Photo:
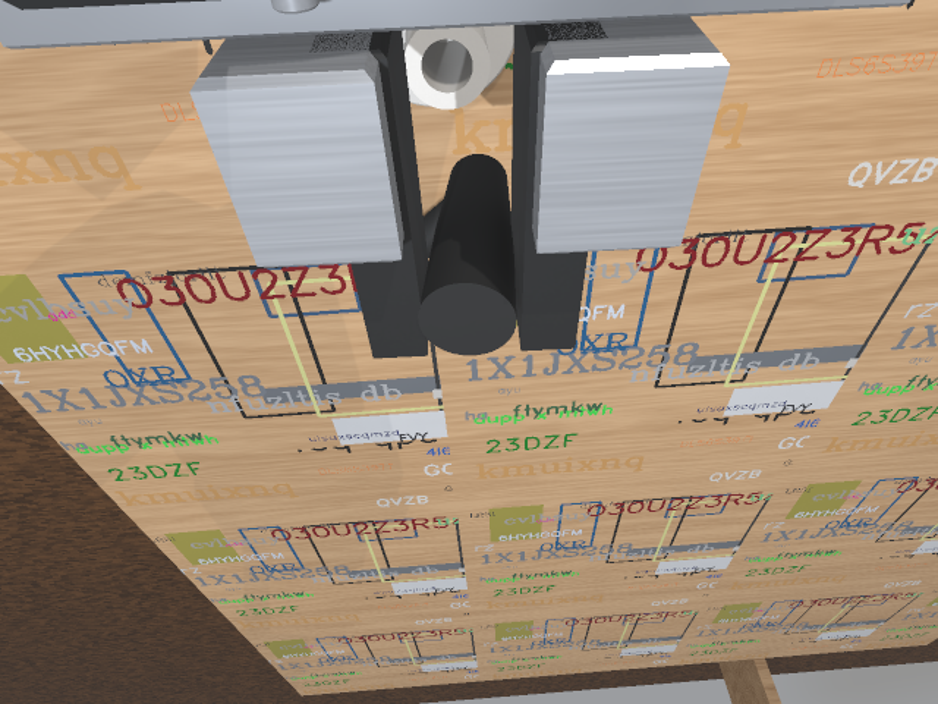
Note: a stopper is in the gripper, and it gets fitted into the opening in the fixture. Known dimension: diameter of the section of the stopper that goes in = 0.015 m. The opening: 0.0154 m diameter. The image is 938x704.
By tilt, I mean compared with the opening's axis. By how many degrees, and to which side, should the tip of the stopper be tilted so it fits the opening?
6° to the left

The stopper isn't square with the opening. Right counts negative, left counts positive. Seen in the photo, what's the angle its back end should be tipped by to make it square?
-6°

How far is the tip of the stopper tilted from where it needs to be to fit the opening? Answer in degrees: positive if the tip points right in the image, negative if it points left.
+6°

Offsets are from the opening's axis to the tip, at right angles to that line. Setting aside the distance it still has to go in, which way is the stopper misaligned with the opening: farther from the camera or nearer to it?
Nearer

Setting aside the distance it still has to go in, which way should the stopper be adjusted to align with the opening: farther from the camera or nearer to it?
Farther

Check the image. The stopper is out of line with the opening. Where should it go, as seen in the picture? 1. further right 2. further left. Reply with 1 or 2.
2

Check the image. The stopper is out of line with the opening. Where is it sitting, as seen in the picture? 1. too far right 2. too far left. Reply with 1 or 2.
1

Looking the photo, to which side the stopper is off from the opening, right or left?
Right
